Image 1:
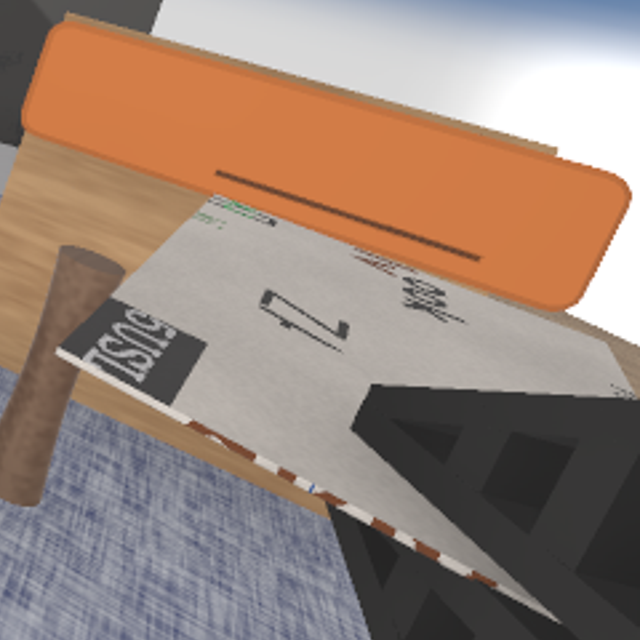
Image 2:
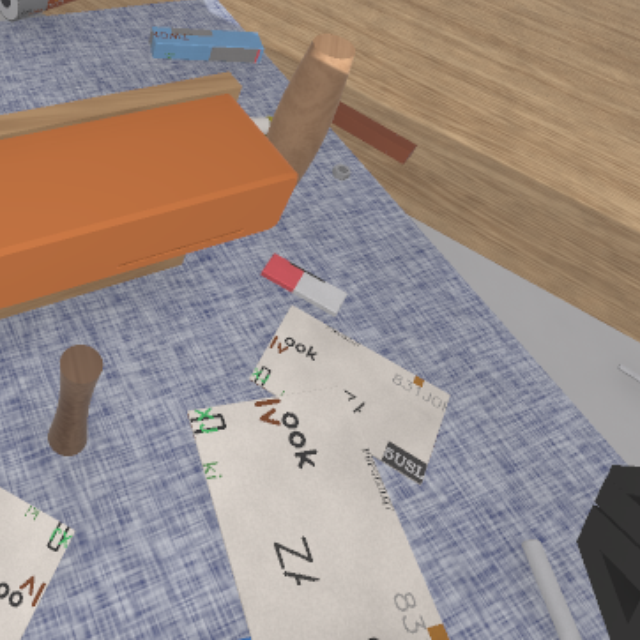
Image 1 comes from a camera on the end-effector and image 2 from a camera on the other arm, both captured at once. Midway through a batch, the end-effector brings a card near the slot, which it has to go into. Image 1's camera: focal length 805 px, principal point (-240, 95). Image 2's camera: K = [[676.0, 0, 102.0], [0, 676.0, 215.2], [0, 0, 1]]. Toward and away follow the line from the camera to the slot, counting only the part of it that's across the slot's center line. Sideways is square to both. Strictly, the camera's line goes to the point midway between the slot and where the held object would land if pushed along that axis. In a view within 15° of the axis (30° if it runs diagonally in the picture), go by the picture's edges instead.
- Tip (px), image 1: (387, 261)
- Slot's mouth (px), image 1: (340, 213)
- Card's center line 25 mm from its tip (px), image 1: (382, 305)
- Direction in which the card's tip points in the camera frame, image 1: [0.63, -0.09, 0.77]
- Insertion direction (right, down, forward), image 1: [0.44, -0.06, 0.90]
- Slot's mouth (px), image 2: (183, 247)
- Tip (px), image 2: (266, 398)
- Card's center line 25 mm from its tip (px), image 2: (295, 478)
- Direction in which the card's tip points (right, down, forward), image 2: [-0.21, -0.81, 0.55]
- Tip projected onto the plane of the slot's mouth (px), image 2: (171, 247)
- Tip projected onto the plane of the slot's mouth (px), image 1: (318, 196)
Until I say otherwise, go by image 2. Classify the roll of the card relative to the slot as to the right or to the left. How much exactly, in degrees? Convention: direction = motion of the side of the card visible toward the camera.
0°
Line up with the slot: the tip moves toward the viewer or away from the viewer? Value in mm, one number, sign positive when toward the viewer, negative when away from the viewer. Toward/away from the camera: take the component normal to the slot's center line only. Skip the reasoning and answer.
-4.7
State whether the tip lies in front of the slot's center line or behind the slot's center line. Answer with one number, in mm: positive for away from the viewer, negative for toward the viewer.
-4.7
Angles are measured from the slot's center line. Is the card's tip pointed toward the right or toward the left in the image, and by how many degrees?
Toward the right, 13°
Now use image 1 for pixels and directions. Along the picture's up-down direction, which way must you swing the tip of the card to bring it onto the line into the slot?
Downward
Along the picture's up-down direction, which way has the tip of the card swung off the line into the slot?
Upward
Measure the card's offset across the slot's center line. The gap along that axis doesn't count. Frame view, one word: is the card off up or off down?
up
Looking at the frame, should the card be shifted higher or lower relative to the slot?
Lower
